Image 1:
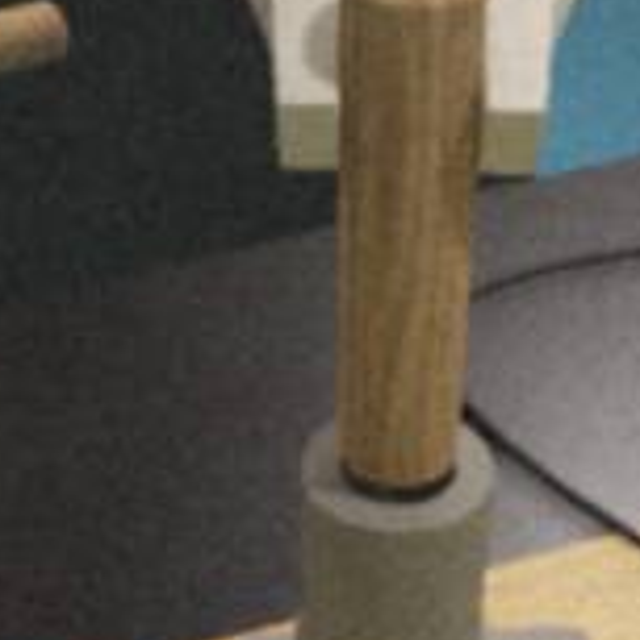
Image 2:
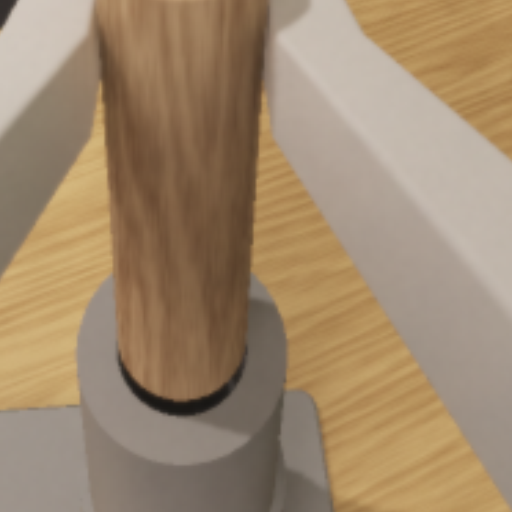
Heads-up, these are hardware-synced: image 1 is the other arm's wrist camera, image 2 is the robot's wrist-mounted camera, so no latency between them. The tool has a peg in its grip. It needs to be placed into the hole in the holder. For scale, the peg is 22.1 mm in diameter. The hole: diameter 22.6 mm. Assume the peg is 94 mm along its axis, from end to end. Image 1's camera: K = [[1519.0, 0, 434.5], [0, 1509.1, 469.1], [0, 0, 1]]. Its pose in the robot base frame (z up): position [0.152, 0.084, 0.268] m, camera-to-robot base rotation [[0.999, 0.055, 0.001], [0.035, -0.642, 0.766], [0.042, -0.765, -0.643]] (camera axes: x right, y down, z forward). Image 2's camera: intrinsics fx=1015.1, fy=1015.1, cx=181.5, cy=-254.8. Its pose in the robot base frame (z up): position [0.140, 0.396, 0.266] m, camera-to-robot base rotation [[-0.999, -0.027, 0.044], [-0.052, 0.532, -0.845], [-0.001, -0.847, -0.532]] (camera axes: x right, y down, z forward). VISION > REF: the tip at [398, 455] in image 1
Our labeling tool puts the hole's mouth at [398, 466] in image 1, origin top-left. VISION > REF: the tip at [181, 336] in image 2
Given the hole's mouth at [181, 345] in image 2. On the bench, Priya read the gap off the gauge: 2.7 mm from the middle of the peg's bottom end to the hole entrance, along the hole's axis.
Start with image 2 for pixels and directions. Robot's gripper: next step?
It's lined up and straight, so push it straight in.

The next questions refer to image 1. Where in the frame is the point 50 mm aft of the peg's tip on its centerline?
[406, 224]

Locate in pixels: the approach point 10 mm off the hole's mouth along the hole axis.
[399, 424]

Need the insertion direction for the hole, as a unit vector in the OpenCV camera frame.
[-0.04, 0.76, 0.64]

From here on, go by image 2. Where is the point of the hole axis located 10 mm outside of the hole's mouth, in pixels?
[181, 313]

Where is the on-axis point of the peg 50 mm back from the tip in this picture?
[181, 152]

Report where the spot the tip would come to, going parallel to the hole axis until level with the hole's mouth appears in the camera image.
[181, 345]

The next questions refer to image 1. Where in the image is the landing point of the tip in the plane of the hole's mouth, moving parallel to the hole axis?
[398, 466]
